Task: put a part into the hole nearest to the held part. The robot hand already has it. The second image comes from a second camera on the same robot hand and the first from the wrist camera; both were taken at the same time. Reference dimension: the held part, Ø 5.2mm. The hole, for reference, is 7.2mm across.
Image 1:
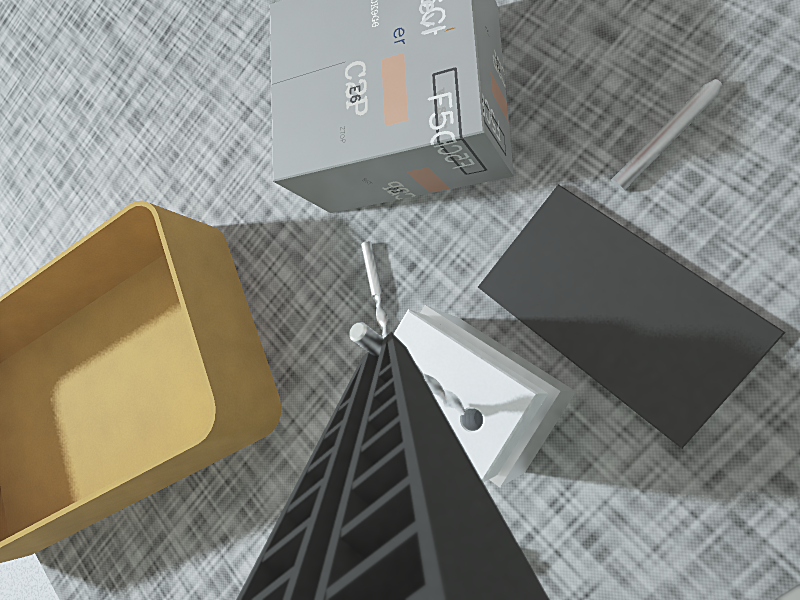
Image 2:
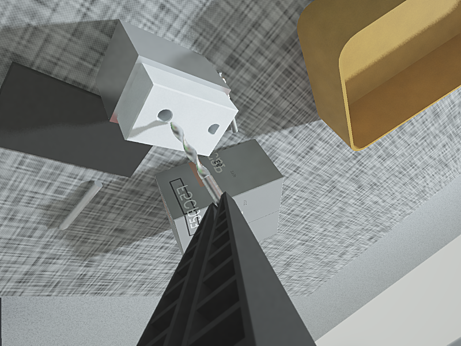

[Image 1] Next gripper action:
Tilt the part's tail end 21° down in the image and 7° closer to the camera, pivoting on its leading end. Move the part 3.8 mm down in the image and 2.5 mm closer to the camera. Then guide it straight in.
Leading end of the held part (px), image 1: (460, 408)
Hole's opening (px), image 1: (472, 419)
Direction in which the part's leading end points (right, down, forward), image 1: [0.51, 0.46, 0.73]
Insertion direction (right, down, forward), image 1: [0.40, 0.14, 0.91]
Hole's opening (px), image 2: (164, 116)
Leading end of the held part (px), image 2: (173, 123)
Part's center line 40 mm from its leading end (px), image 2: (214, 190)
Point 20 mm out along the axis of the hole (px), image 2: (177, 141)
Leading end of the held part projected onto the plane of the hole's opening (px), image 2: (171, 120)
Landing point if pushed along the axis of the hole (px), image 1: (463, 408)

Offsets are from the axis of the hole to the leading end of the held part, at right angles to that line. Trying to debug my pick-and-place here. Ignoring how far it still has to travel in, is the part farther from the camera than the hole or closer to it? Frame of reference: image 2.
Farther

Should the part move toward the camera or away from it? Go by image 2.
toward

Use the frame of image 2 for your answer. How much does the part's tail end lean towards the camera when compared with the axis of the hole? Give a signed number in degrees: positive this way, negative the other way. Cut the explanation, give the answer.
-22

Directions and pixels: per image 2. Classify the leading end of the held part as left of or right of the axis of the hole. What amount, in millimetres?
Right, 1.9 mm
